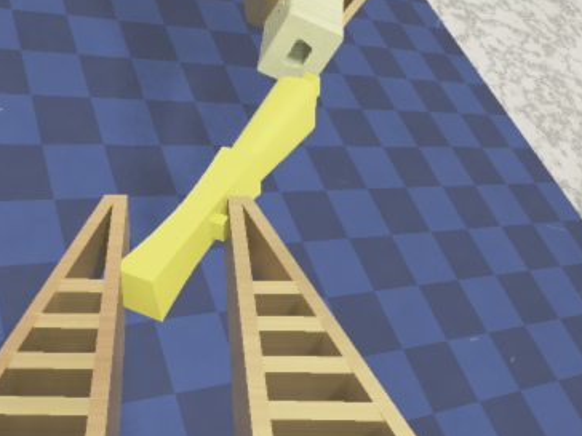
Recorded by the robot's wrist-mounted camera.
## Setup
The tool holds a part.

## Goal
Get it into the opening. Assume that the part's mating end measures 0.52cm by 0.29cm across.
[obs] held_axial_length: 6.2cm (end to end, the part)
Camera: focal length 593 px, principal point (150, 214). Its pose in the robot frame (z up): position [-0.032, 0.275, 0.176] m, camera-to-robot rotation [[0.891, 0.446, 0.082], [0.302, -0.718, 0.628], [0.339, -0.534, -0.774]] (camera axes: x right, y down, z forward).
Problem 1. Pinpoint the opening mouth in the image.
(298, 54)
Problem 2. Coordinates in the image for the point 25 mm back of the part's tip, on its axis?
(256, 151)
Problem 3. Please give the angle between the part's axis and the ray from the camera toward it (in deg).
35
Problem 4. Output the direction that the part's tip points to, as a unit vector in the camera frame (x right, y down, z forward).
[0.55, -0.59, 0.59]
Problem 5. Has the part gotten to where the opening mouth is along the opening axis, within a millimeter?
Yes
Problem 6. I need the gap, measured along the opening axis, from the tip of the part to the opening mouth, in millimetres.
1
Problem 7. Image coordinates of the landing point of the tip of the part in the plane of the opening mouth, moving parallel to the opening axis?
(312, 82)
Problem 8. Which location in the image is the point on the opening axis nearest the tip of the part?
(298, 56)
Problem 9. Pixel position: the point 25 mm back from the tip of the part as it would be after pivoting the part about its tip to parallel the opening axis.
(308, 169)
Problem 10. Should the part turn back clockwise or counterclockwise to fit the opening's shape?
clockwise
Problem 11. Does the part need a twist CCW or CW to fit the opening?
It needs a 31° twist CW.
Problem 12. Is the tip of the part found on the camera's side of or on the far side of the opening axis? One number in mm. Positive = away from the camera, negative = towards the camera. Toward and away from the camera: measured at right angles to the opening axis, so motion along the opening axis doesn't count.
+6
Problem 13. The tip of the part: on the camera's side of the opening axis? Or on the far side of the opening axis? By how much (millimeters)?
6 mm to the far side
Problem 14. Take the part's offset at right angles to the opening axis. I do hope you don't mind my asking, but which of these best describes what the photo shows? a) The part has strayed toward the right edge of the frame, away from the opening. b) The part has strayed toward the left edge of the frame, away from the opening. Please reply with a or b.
a
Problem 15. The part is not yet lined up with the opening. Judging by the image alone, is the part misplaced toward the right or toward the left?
Toward the right
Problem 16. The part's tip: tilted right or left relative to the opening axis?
Right
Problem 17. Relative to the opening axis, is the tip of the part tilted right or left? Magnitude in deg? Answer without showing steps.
21° right
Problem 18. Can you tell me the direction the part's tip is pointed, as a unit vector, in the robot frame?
[0.27, 0.96, 0.05]
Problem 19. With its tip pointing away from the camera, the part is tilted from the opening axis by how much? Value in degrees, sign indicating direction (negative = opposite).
+5
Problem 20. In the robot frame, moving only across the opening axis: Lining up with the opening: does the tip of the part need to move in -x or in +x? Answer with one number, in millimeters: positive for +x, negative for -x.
-6
